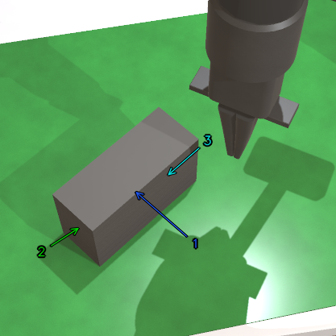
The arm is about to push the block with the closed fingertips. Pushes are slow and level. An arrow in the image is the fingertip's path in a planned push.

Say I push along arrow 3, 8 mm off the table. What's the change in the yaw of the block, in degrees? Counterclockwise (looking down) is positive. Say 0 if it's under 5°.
0
